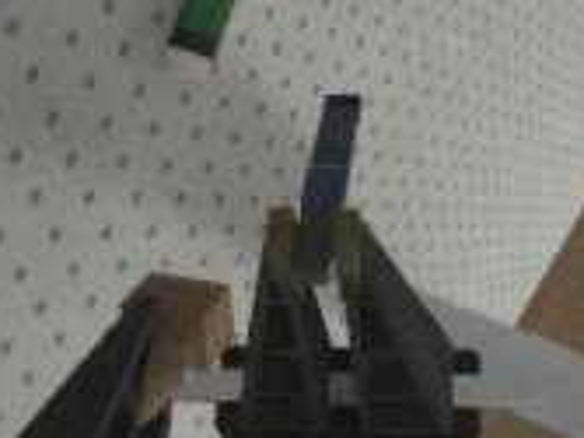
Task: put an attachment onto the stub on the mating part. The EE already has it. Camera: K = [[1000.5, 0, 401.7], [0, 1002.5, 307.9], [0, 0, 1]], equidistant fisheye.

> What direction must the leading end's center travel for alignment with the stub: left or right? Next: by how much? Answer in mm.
right, 21.0 mm

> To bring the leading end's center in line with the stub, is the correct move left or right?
right

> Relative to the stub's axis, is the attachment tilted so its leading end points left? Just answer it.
no

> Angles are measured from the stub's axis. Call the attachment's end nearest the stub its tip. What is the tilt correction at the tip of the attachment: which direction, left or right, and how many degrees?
Left, 15.2°

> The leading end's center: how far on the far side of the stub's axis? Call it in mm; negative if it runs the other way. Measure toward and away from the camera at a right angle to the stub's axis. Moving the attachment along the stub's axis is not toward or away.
-3.3

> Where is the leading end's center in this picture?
(193, 303)

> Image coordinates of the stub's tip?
(307, 278)

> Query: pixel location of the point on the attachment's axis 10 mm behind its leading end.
(168, 332)

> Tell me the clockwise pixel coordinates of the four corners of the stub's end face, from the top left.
(286, 271), (327, 272), (328, 285), (287, 284)

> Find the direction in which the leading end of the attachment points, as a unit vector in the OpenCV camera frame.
[0.30, -0.52, 0.80]

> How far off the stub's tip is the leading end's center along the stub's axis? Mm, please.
24.4 mm

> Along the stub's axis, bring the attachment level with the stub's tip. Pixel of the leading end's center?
(216, 239)

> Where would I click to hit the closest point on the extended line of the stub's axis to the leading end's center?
(294, 346)

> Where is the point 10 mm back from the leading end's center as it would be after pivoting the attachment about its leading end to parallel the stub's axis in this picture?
(182, 334)
